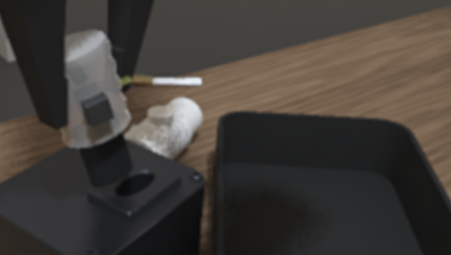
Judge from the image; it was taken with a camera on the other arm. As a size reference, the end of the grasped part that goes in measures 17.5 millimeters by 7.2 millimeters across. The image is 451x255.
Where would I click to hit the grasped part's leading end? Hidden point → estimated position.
(113, 176)
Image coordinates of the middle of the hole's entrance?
(135, 183)
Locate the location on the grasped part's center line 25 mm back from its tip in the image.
(96, 125)
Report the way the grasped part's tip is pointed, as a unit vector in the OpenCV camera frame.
[0.23, 0.73, 0.64]
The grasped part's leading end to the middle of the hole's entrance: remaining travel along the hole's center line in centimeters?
0.54 cm
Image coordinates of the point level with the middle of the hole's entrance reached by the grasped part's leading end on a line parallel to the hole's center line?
(113, 188)
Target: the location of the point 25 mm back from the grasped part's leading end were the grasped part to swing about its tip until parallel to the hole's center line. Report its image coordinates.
(111, 118)
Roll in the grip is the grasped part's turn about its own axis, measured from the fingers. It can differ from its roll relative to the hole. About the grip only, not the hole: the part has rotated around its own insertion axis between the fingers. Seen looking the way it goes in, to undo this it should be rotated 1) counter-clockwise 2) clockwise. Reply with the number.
1
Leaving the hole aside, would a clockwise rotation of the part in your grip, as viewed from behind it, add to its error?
Yes
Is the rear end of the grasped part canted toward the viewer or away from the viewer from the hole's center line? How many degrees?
8 degrees toward
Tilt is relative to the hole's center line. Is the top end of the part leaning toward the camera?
Yes
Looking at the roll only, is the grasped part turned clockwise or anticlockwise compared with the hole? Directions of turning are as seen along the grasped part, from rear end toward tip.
clockwise
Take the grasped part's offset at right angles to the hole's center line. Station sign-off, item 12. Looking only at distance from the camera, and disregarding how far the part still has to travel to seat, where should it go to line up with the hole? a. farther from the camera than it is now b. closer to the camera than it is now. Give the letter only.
a
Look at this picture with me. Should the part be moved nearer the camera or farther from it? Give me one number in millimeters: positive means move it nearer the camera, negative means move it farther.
-3.7 mm
